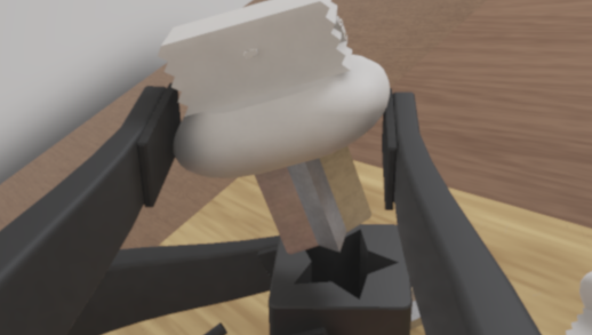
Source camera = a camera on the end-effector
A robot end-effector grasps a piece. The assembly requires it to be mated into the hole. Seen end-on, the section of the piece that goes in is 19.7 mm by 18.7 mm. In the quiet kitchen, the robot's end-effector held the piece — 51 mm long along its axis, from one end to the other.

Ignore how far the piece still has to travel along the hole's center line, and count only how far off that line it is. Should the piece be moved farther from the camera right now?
Yes
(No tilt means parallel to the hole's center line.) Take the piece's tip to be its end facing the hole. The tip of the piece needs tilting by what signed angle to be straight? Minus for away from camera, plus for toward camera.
-2°
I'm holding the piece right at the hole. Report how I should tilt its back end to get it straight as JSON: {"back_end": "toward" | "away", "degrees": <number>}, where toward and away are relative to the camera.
{"back_end": "toward", "degrees": 2}
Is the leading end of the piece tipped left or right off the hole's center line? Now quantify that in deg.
Right, 18°
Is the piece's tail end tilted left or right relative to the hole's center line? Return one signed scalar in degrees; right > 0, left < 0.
-18
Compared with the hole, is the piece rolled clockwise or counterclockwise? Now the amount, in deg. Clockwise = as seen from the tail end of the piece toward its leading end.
Counterclockwise, 1°
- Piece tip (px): (327, 229)
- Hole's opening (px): (342, 261)
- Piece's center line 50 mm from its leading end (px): (246, 21)
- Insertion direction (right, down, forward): [-0.05, 0.90, 0.43]
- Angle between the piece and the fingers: 91°
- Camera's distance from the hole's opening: 17.3 cm
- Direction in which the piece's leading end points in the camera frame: [0.26, 0.87, 0.41]
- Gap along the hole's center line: 0.0111 m
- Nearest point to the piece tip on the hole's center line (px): (343, 222)
